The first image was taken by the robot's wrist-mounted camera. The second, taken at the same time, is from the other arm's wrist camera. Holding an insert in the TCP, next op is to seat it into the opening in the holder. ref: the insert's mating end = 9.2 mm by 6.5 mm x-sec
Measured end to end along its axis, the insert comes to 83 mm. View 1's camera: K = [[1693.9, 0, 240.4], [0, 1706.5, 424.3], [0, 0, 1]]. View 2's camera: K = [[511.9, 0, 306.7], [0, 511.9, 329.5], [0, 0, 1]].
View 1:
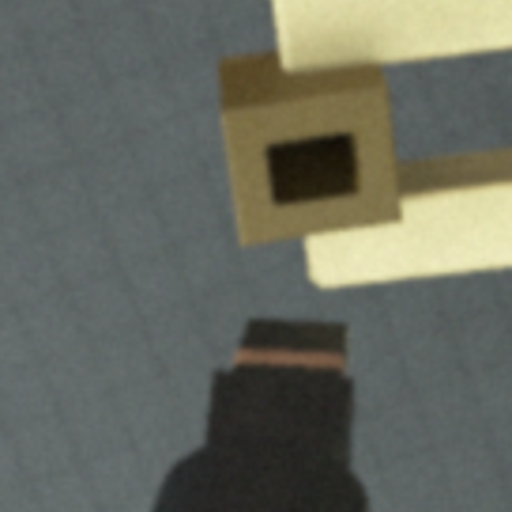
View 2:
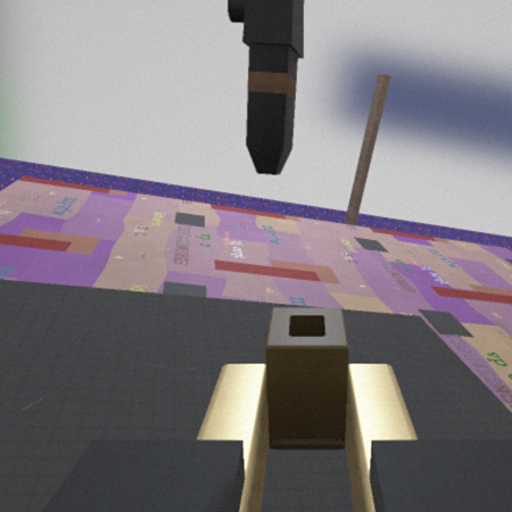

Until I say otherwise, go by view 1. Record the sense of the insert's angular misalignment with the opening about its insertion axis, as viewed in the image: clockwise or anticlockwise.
clockwise
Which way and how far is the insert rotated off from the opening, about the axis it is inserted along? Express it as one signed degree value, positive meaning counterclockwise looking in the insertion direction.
-9°
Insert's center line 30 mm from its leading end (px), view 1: (271, 471)
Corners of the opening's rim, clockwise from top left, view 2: (290, 315), (324, 315), (325, 336), (288, 336)
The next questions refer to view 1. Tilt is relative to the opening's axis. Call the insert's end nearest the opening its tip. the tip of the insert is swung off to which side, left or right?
right
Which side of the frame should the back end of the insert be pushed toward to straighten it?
Right
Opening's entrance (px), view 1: (313, 169)
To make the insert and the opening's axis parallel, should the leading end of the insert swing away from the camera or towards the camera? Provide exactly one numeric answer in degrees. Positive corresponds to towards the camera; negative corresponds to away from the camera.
4
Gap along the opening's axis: 27.7 mm
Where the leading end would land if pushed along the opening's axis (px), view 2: (273, 317)
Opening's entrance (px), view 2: (307, 325)
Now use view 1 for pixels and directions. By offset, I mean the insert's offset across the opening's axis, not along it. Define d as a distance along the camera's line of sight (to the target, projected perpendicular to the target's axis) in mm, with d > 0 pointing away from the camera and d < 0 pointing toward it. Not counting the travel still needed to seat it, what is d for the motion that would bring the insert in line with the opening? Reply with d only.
-6.6
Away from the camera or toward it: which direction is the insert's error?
Away from the camera.
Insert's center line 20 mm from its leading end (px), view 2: (274, 46)
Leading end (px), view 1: (300, 337)
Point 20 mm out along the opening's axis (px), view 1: (327, 233)
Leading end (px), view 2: (268, 174)
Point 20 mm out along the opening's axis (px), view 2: (307, 222)
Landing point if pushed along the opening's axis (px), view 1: (286, 234)
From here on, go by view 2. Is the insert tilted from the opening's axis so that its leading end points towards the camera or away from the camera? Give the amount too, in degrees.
Towards, 7°
